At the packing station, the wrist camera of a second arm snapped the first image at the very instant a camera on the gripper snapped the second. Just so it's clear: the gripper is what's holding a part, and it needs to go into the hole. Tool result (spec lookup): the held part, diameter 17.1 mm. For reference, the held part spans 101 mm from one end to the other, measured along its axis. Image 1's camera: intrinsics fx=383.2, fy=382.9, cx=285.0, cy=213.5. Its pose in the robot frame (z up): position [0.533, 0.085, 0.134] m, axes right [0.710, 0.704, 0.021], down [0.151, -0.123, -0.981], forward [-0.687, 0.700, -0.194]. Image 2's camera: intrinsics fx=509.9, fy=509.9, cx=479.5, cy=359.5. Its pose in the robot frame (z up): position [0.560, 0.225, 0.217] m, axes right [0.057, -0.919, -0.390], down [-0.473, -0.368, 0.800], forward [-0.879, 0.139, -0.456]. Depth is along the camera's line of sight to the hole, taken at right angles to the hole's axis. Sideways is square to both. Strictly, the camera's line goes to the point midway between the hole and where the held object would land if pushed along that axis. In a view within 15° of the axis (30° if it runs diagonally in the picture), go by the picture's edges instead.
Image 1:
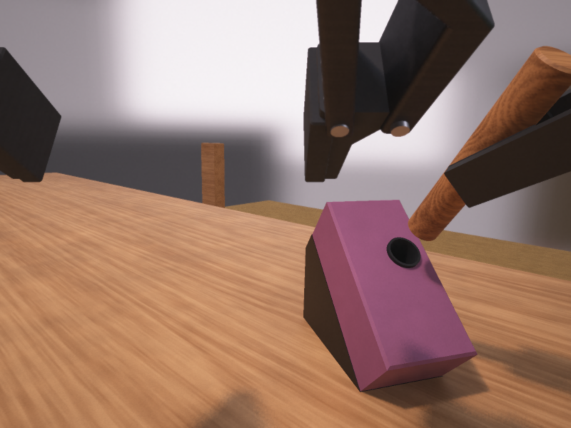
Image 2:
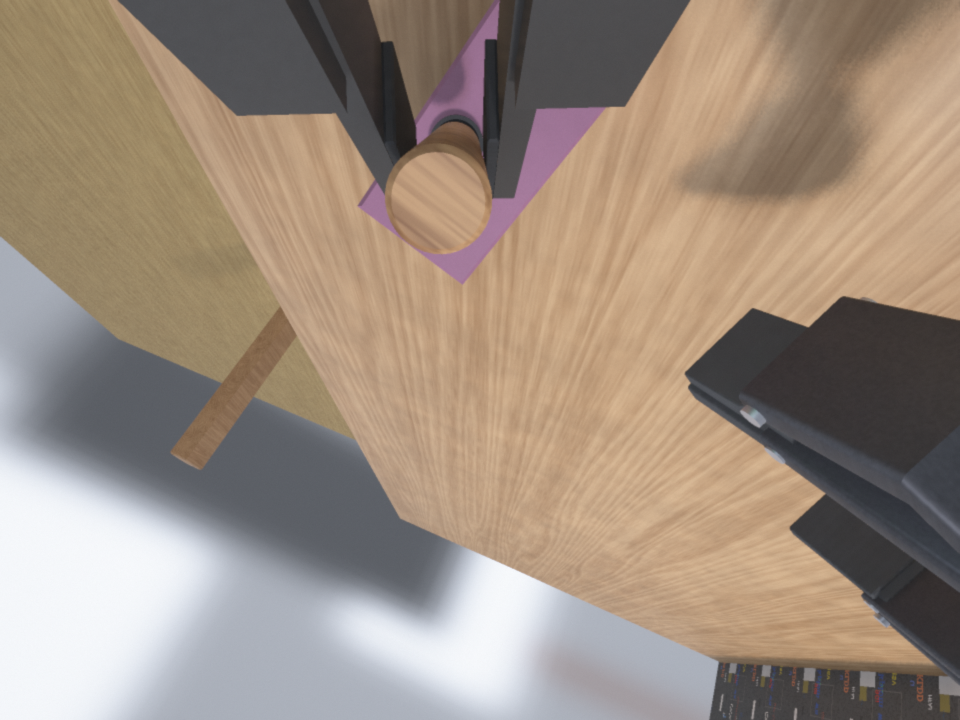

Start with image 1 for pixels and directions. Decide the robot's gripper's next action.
It's lined up and straight, so slide it straight in.

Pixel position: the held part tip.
[421, 229]

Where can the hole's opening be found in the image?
[404, 251]

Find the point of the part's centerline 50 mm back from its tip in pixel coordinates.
[475, 163]

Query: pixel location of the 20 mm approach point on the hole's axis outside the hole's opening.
[420, 231]

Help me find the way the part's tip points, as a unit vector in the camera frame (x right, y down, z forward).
[-0.21, 0.62, 0.76]

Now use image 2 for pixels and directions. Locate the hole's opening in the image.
[456, 145]

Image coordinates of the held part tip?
[454, 150]

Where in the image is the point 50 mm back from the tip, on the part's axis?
[449, 166]

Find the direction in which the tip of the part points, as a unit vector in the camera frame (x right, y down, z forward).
[-0.02, -0.45, 0.89]

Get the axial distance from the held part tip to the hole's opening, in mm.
21.6 mm

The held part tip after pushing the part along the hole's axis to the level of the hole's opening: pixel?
[456, 145]

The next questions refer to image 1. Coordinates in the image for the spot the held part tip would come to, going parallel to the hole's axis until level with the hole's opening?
[404, 251]
